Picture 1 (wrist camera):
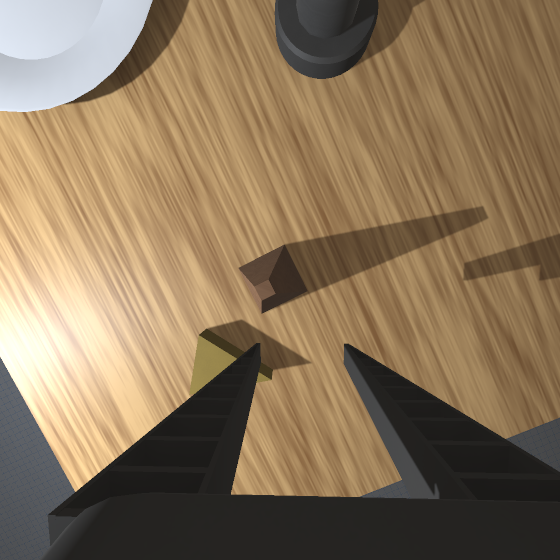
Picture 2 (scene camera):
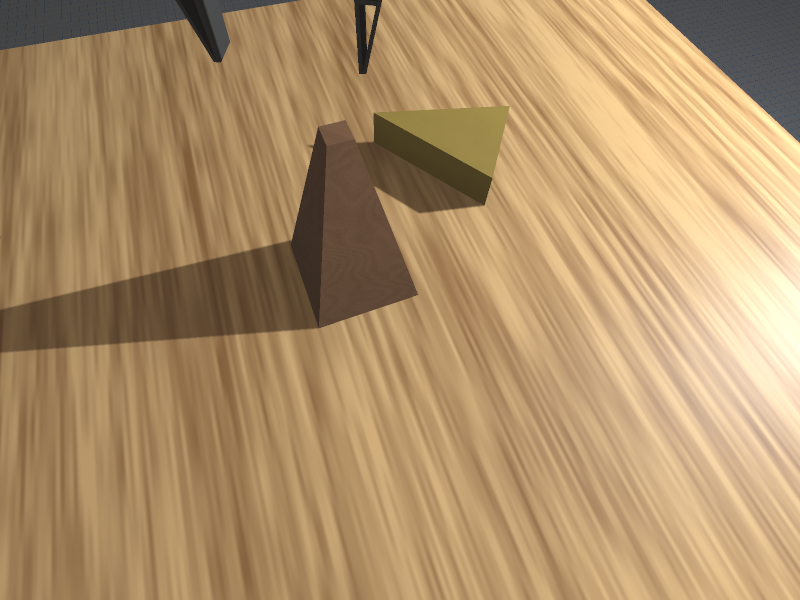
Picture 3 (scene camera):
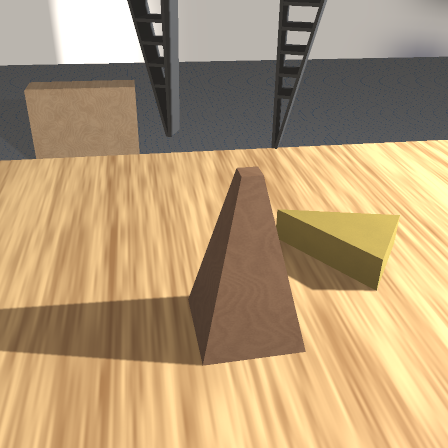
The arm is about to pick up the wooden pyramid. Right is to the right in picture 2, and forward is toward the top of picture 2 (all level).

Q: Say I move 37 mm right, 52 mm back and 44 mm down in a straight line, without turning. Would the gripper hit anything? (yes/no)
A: yes
